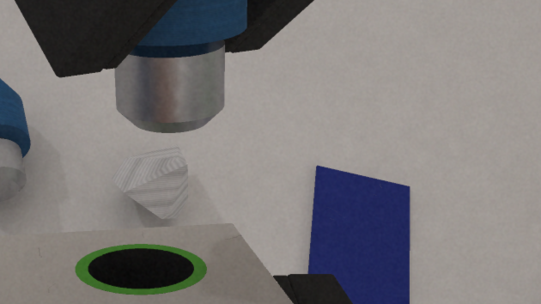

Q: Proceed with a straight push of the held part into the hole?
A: Not yet. Swing the held part's back end 6° away from the viewer, pivoting on its leading end. Shift the held part 4.4 mm to the left and 1.7 mm toward the viewer. Then slide it straight in.
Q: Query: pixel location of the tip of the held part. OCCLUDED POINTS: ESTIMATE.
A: x=170, y=120
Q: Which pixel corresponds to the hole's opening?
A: x=141, y=267
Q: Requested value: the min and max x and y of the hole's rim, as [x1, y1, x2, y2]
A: [87, 248, 193, 289]
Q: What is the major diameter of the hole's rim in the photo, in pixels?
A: 106 px
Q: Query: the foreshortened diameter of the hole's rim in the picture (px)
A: 41 px
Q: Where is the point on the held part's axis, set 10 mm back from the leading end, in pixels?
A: x=169, y=54
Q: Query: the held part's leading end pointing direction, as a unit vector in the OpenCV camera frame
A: [0.03, 0.91, 0.42]
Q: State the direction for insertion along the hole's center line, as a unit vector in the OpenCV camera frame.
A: [0.00, 0.95, 0.32]
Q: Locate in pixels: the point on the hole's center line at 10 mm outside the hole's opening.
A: x=140, y=206
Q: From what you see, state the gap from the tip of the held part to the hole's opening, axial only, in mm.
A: 23.0 mm
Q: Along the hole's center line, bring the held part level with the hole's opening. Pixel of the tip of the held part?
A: x=169, y=263
